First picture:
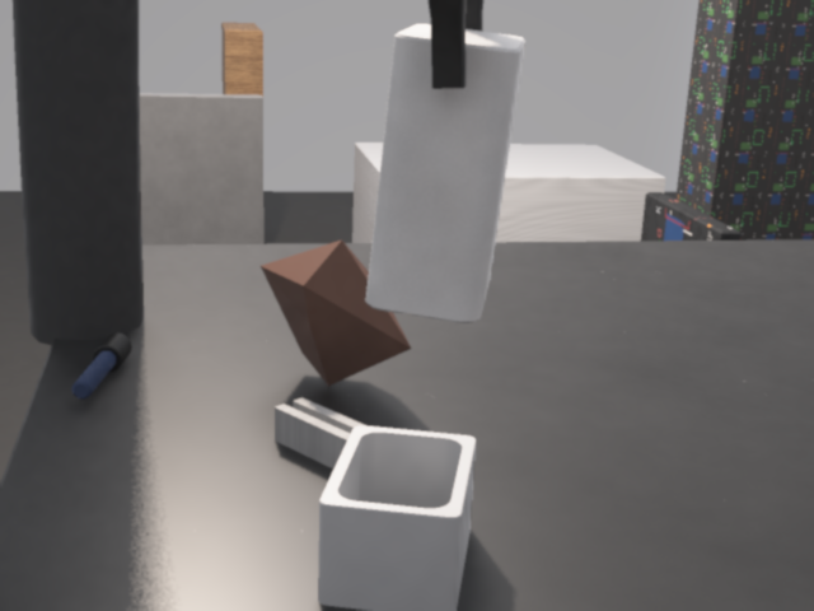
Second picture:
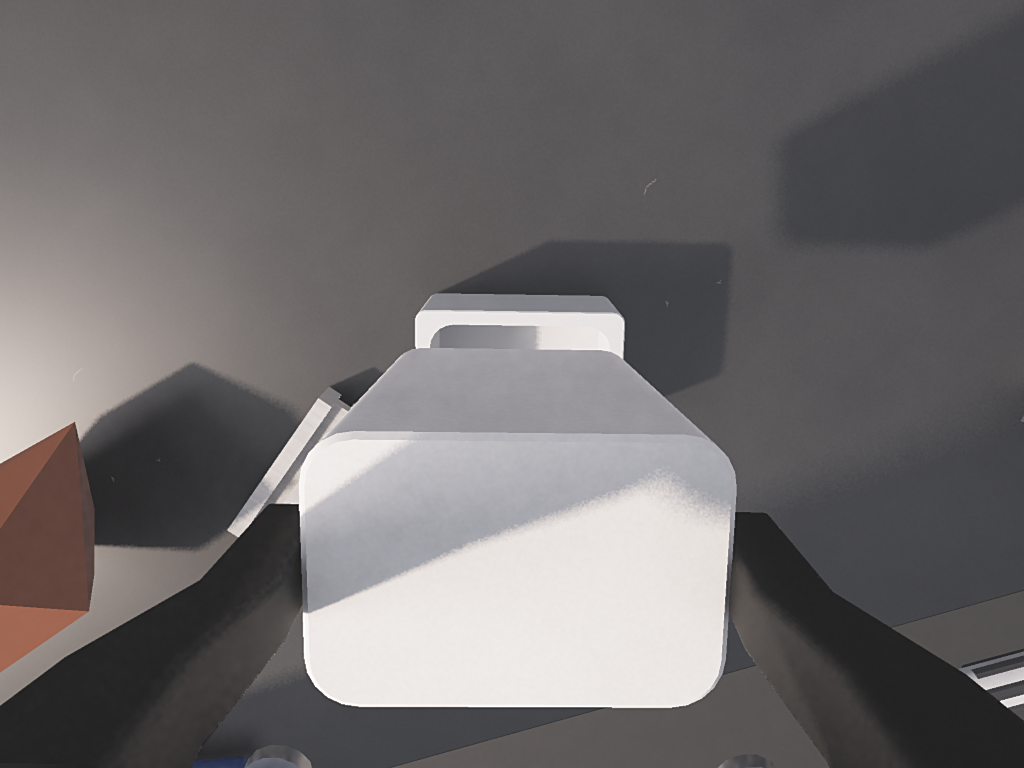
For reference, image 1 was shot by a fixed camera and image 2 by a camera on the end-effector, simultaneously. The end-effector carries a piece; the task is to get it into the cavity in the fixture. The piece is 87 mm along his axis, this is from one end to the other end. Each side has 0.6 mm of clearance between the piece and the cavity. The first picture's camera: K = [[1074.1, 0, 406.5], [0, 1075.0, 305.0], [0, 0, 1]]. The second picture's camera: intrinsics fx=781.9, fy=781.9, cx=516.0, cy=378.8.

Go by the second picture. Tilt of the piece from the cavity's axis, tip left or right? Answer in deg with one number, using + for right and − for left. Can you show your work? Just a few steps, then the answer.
Tip at [510, 427]
50 mm back along its center line: [513, 491]
If it were straight, that would be at [509, 512]
The difference has a component of 4.3 px right
At about 5.65 px/mm, that's 4.3 / 5.65 = 0.8 mm
Its rear end leans asin(0.8 / 50) = 1° that way, so its tip points left
Final answer: -1
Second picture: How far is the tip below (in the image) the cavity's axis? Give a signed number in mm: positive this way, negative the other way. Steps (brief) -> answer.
Tip at [510, 427], cavity at [519, 385]
Gap along the axis ≈ 66.3 mm
Pushed straight in, it lands at [511, 365]
Its miss has a component of 20.2 px up in the image
Scale that way ≈ 3.01 px/mm
Offset = 20.2 / 3.01 = 6.7 mm
Final answer: -6.7
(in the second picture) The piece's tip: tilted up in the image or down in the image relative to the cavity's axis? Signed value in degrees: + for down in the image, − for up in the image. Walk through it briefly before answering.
Tip at [510, 427]
50 mm back along its center line: [513, 491]
If it were straight, that would be at [509, 512]
The difference has a component of 21.0 px up in the image
At about 5.26 px/mm, that's 21.0 / 5.26 = 4.0 mm
Its rear end leans asin(4.0 / 50) = 5° that way, so its tip points down in the image
Final answer: 5
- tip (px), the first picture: [430, 291]
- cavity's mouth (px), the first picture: [402, 467]
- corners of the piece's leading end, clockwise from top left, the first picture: [391, 262], [488, 277], [476, 325], [364, 307]
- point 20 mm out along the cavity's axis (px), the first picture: [405, 416]
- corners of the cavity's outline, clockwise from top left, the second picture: [429, 324], [611, 326], [605, 444], [430, 441]
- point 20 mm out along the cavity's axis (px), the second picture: [519, 402]
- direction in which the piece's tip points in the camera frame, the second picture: [-0.02, -0.16, 0.99]
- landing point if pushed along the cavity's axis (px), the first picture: [422, 466]
